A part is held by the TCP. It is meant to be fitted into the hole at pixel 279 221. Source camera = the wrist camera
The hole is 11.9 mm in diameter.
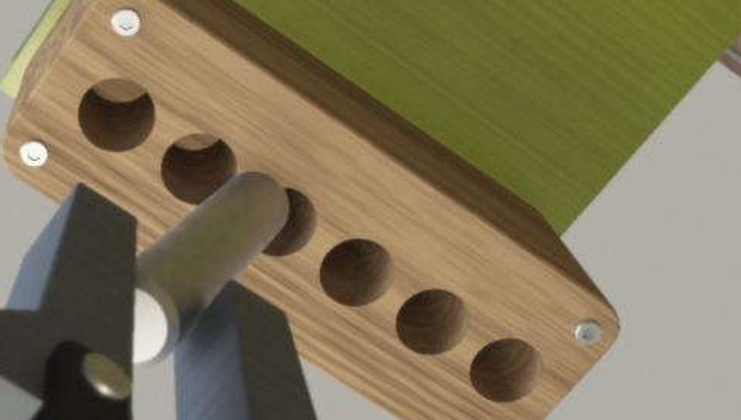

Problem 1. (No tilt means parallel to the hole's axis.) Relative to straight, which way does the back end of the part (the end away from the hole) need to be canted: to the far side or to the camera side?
Far side

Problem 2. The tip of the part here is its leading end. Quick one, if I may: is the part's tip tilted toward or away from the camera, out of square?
Away

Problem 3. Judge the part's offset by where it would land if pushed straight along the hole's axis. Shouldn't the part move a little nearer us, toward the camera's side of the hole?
No

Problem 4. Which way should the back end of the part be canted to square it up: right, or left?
It should be canted right.

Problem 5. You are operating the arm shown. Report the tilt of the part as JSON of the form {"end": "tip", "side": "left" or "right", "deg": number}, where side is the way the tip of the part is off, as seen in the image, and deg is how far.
{"end": "tip", "side": "right", "deg": 16}

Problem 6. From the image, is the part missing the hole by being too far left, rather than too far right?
Yes
